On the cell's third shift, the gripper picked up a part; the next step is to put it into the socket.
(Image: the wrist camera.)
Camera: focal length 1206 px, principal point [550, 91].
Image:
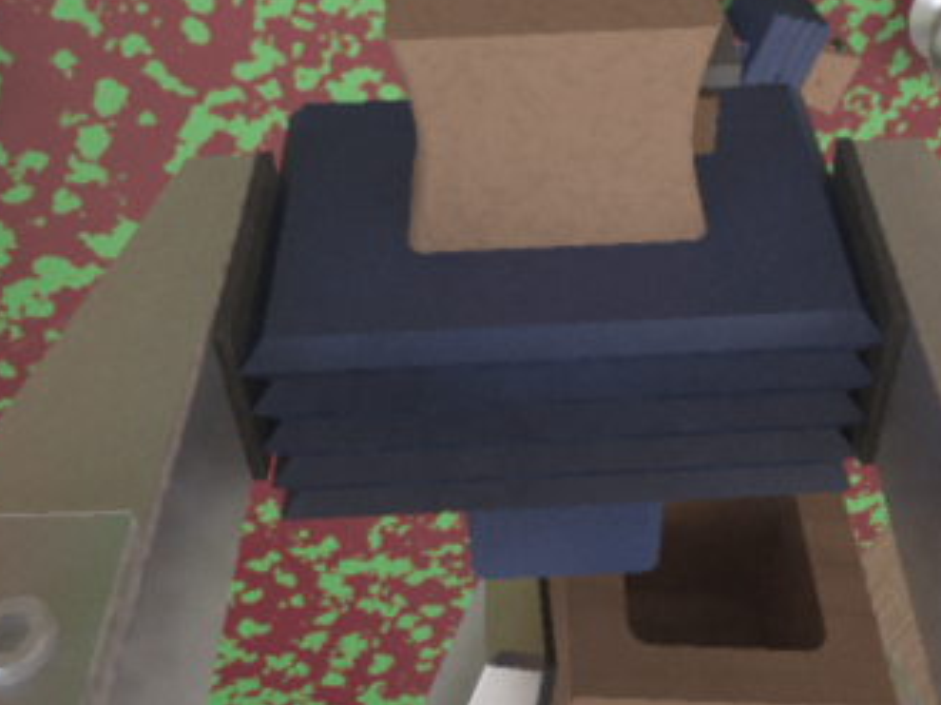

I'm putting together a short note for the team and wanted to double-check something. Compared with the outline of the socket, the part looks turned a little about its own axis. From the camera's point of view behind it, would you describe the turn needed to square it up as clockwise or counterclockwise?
Clockwise
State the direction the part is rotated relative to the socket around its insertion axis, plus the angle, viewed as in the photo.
counterclockwise, 2°
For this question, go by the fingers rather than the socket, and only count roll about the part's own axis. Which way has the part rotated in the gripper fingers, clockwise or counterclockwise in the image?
Counterclockwise
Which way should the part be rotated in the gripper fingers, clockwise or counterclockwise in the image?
Clockwise
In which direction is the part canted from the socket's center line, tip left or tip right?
Right
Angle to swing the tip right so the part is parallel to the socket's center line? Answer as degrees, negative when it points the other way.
-6
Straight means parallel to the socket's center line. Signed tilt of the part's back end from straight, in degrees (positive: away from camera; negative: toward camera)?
-6°
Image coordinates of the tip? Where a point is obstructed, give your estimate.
[561, 497]
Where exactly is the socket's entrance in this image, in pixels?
[716, 557]
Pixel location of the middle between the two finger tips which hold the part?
[556, 218]
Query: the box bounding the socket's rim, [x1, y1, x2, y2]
[615, 473, 831, 652]
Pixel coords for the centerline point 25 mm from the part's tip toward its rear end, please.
[557, 339]
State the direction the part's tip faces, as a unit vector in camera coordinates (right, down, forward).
[0.02, 0.78, 0.62]
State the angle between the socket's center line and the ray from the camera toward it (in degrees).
37
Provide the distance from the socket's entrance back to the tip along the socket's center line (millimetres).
3.3
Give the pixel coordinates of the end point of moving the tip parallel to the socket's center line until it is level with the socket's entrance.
[557, 516]
